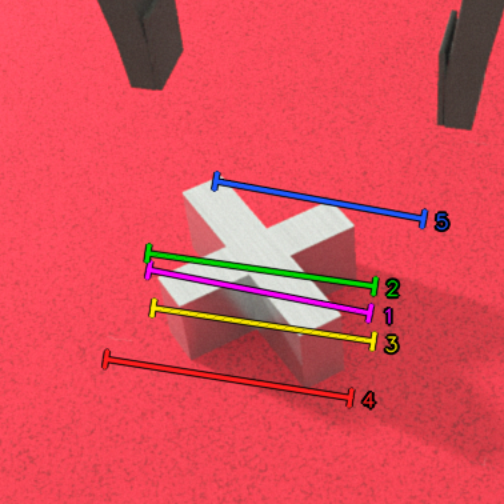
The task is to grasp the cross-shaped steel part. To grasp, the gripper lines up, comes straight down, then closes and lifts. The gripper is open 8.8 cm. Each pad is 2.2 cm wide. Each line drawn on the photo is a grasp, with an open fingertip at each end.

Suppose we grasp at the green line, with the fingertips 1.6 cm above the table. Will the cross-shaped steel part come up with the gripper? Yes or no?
Yes
